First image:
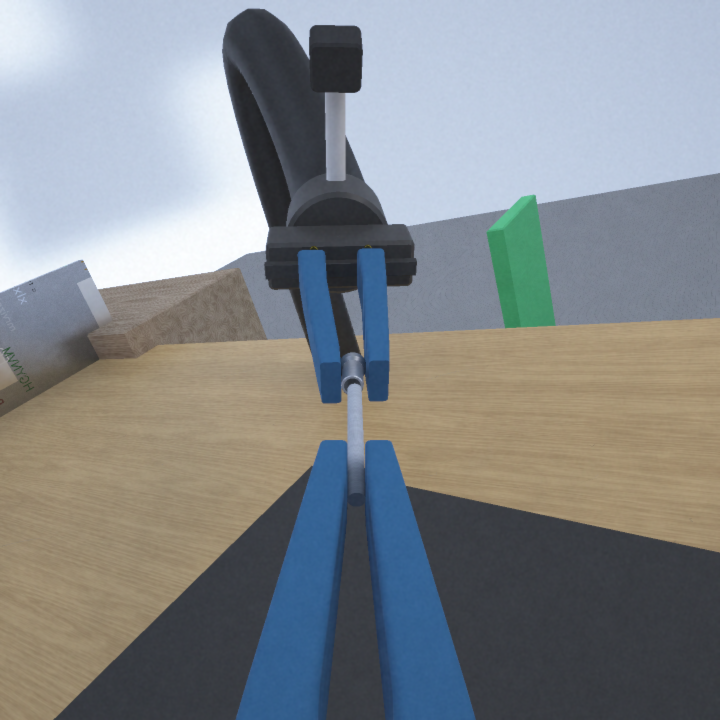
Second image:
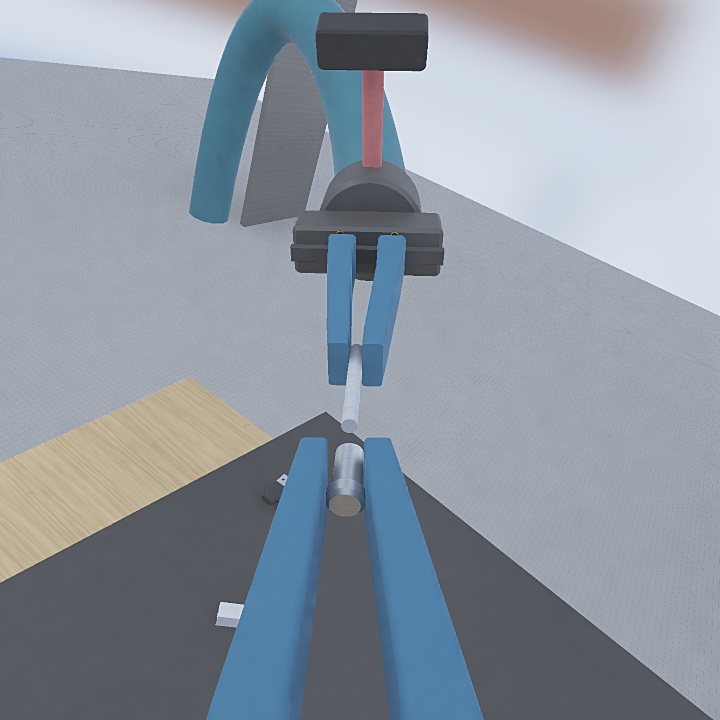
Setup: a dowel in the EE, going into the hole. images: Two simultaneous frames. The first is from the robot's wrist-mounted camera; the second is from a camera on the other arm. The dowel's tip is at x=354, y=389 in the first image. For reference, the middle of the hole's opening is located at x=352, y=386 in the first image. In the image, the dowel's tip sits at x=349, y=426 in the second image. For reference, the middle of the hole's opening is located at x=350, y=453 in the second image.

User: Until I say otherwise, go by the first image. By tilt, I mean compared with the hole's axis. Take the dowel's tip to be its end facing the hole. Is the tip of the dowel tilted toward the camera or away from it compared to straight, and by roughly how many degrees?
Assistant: Toward the camera, 6°
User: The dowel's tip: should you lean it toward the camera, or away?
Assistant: away
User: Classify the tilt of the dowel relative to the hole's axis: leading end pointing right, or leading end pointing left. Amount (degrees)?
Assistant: left, 1°
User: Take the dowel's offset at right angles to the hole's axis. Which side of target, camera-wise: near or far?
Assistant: Near.
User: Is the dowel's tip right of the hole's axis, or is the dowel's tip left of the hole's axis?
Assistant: right
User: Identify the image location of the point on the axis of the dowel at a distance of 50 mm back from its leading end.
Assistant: x=356, y=470
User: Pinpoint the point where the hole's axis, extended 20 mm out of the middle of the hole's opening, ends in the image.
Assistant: x=352, y=407
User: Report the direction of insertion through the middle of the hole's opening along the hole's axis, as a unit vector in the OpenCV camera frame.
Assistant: [-0.01, -0.40, 0.92]
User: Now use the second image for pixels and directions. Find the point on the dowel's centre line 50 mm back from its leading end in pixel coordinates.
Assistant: x=355, y=363
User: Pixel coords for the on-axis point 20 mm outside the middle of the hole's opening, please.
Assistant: x=353, y=416
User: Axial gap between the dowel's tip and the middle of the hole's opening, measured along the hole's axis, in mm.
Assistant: 10 mm
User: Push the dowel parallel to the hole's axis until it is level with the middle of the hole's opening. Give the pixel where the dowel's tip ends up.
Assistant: x=347, y=445
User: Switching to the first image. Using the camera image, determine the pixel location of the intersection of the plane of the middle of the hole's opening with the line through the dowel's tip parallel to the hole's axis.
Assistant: x=354, y=378
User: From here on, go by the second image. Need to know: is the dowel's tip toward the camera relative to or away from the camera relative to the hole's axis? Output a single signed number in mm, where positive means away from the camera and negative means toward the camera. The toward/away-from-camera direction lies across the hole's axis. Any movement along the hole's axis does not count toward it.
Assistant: -3
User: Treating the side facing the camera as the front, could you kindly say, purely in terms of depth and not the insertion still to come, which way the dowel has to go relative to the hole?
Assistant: Toward the back
